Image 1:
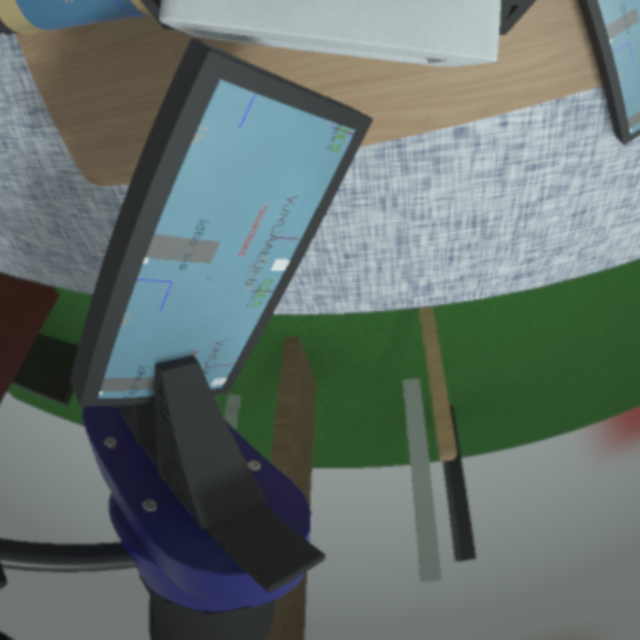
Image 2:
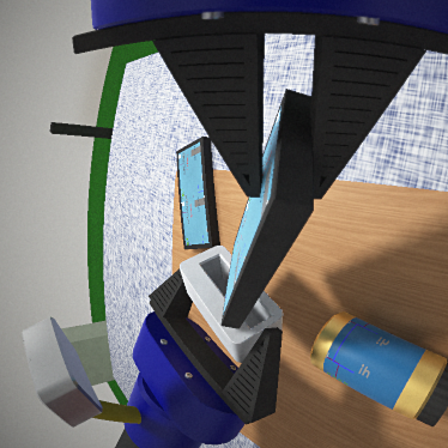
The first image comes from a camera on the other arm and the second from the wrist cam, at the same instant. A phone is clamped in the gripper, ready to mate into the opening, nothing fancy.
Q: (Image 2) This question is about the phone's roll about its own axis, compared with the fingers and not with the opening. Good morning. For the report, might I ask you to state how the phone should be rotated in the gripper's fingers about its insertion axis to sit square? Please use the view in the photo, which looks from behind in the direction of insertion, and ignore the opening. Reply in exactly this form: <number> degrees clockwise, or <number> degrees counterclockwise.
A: 2 degrees counterclockwise
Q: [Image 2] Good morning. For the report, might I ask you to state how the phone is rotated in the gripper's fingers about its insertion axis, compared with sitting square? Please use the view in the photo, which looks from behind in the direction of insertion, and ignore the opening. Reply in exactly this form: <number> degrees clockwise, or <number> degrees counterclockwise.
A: 2 degrees clockwise
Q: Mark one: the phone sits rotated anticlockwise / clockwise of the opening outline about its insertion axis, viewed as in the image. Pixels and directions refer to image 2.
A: clockwise
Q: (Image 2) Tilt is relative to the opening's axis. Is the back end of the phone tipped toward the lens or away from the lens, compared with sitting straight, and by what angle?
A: Toward the lens, 16°
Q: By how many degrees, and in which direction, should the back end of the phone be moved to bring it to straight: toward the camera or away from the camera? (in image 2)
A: 16°, away from the camera
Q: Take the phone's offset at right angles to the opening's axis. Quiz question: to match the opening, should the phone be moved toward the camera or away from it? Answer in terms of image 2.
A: Away from it
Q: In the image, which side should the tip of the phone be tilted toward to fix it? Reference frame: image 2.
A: Right
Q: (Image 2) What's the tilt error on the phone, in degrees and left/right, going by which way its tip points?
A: 11° left
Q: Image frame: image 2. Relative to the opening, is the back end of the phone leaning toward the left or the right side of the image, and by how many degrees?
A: Toward the right side, 11 degrees
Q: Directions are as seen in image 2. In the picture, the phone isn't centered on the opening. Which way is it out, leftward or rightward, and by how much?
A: Rightward, 2.1 mm
